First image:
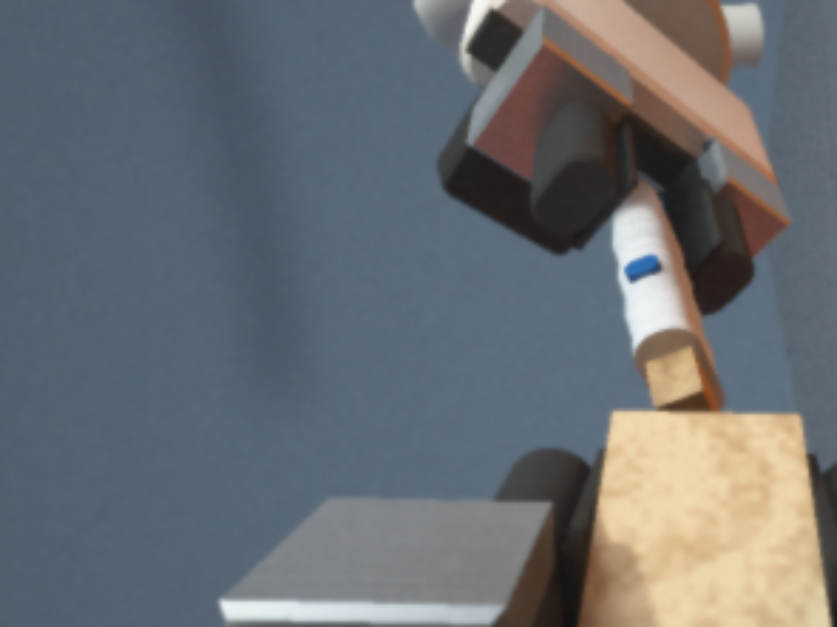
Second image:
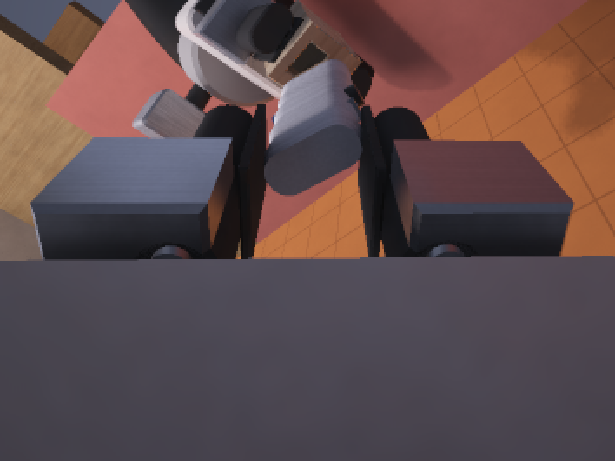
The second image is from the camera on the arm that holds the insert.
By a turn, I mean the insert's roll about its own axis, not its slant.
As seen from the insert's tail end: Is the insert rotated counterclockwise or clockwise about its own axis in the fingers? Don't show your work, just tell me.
counterclockwise
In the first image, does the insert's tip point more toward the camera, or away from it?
toward
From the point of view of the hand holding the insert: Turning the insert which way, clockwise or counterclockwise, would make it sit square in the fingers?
clockwise
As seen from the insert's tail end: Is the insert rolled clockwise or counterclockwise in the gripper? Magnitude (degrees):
counterclockwise, 31 degrees
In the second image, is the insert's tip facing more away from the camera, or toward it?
away
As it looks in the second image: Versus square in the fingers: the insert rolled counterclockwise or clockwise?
counterclockwise
